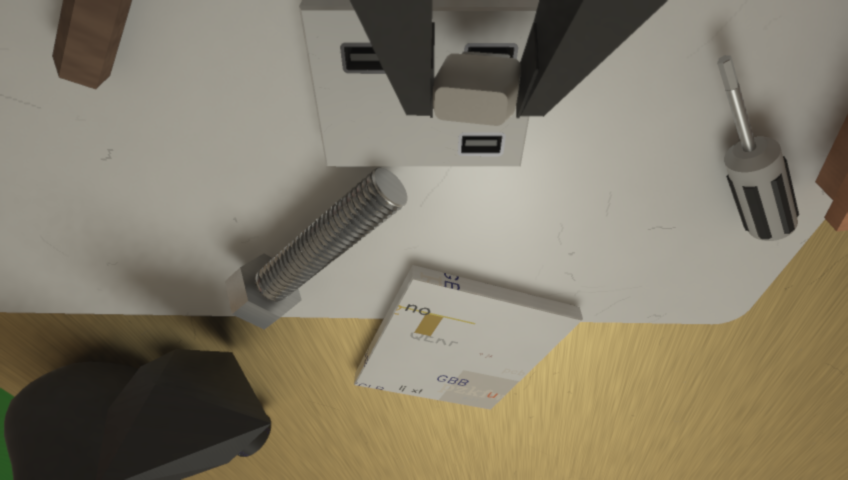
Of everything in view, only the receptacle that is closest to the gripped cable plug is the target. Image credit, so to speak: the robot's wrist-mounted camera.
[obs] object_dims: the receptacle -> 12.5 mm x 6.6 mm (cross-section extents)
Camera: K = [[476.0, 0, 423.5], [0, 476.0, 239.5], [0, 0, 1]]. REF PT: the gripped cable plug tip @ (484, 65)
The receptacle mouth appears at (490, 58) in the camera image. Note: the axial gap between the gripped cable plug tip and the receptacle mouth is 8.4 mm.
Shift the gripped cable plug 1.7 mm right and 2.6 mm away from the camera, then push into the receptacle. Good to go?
No. Swing the gripped cable plug's rear end 10 degrees right and 10 degrees away from the camera, pivoting on its leading end. Then make that move, and push it straight in.

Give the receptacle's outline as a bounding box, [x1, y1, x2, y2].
[466, 46, 514, 70]

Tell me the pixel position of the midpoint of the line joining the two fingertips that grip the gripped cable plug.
(474, 97)

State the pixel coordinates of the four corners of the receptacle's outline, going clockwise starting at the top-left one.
(467, 46), (514, 46), (511, 70), (466, 70)

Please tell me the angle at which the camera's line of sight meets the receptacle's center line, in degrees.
25

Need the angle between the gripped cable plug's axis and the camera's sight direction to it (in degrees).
19

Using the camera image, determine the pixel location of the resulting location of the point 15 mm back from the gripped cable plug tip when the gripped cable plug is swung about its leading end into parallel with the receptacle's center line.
(490, 93)

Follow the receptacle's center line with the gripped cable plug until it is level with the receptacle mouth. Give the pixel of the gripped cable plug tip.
(482, 51)

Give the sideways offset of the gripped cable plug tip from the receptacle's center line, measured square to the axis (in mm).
3.1
